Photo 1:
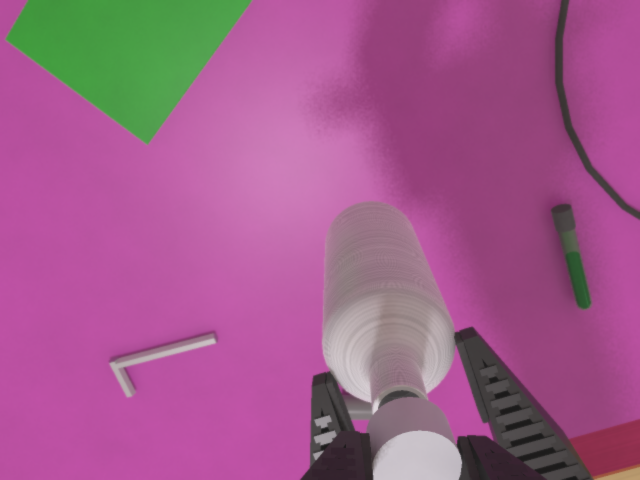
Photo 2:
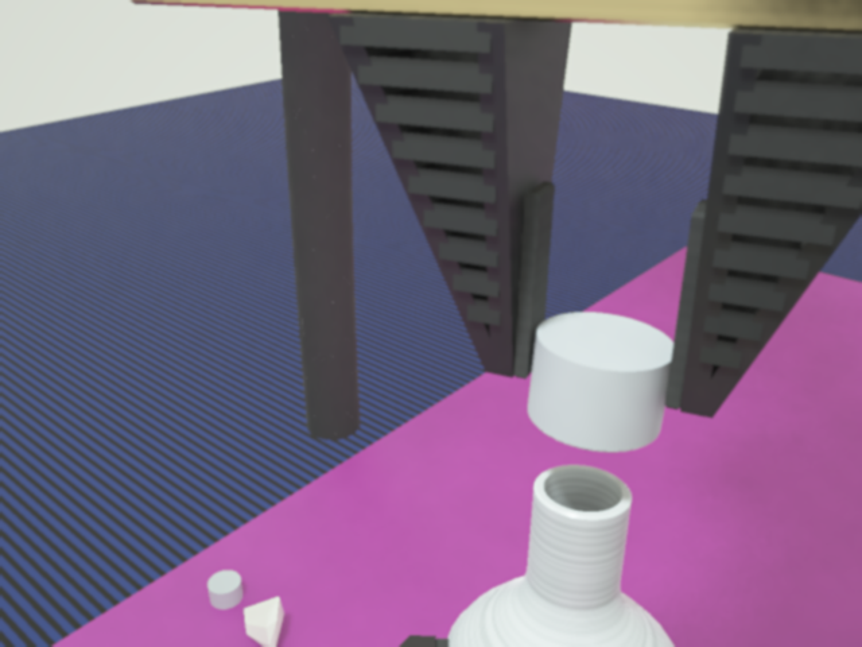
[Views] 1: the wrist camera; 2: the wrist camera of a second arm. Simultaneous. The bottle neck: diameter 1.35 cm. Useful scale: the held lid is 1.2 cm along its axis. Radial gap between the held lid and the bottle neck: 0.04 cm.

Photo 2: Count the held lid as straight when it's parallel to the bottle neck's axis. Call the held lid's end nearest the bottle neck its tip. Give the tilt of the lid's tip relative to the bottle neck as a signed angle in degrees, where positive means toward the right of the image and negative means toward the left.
-2°
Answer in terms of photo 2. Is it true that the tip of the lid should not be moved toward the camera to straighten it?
No
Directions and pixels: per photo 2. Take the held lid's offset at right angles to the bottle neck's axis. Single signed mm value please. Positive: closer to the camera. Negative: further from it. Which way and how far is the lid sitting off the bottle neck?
-2
